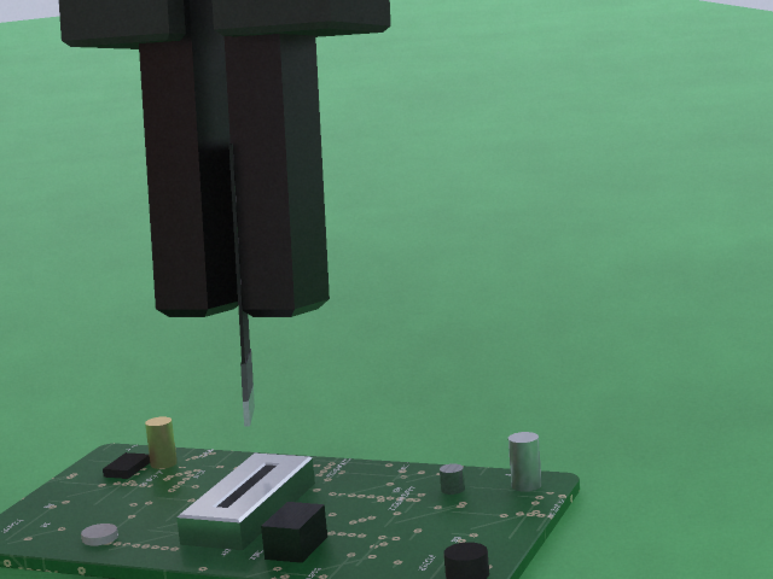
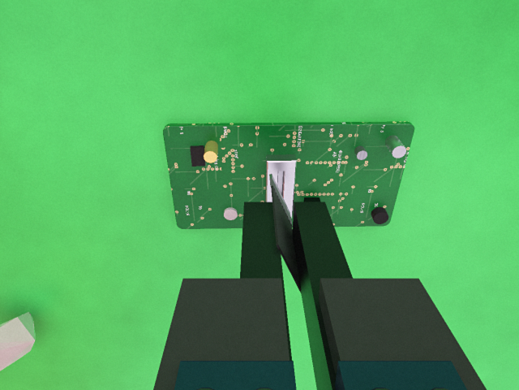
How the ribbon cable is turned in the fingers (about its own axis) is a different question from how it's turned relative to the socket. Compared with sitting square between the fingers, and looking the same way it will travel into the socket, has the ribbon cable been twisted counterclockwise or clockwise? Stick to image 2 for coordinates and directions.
counterclockwise
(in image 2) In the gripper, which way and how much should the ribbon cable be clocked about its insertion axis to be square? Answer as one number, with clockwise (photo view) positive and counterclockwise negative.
24°
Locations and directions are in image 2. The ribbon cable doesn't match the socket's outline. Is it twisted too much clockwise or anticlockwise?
anticlockwise
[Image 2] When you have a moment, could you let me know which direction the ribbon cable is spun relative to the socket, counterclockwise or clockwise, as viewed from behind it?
Counterclockwise
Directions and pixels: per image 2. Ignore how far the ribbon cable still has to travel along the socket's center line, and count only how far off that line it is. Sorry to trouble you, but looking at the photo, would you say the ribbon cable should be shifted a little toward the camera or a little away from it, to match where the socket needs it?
away
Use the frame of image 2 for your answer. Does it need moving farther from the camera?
Yes.
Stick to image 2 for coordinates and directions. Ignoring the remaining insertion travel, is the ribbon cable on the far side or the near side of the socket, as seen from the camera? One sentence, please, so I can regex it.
It is on the near side.
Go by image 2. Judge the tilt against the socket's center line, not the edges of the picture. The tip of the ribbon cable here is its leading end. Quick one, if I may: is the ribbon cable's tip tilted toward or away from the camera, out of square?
Away
